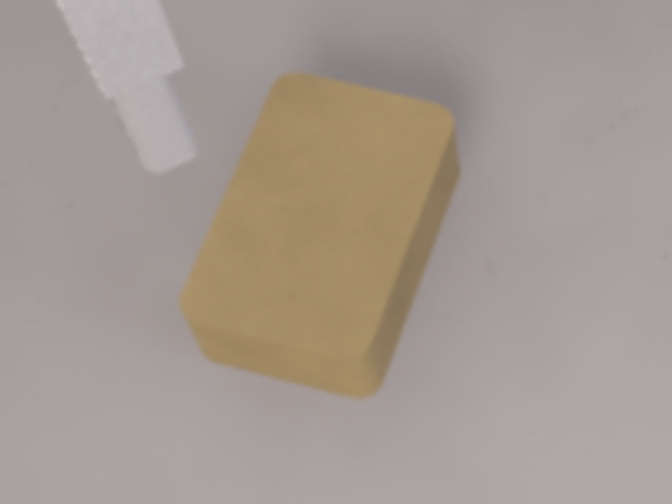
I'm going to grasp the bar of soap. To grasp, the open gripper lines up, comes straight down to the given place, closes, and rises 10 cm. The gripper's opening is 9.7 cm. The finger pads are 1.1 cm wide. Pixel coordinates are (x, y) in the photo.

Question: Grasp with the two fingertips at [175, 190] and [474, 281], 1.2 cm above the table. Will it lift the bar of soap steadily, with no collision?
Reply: Yes.
